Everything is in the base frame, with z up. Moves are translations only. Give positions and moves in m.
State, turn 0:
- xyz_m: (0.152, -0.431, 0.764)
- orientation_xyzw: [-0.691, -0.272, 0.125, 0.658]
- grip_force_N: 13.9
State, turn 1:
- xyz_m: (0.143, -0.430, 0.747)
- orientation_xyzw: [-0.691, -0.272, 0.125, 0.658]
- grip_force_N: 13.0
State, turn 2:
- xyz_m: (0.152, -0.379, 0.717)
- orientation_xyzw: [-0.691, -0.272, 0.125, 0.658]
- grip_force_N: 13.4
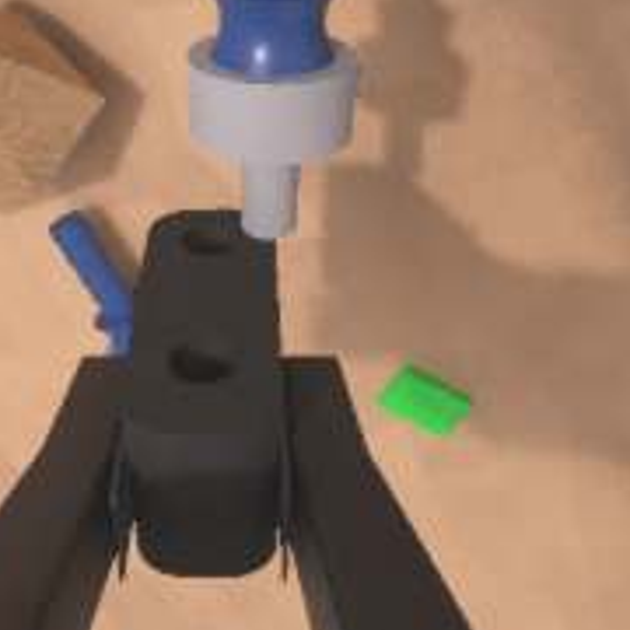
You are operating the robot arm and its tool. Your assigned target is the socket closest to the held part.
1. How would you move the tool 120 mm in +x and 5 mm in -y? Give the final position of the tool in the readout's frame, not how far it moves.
(0.272, -0.384, 0.717)
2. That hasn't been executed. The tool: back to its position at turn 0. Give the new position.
(0.152, -0.431, 0.764)
